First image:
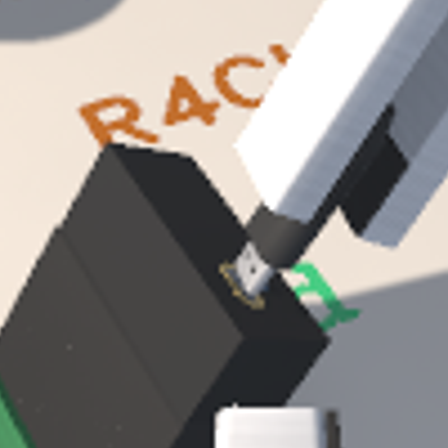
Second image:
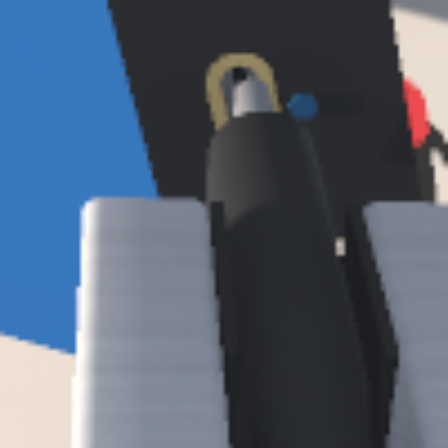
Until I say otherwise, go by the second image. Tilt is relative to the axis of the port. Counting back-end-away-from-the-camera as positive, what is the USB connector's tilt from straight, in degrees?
2.4 degrees
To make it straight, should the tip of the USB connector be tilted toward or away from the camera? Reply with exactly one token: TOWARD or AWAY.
AWAY
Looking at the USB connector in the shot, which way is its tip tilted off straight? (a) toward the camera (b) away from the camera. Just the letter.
a
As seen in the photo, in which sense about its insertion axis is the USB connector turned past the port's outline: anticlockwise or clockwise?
clockwise
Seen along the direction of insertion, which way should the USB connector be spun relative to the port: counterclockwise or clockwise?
It should be spun counterclockwise.
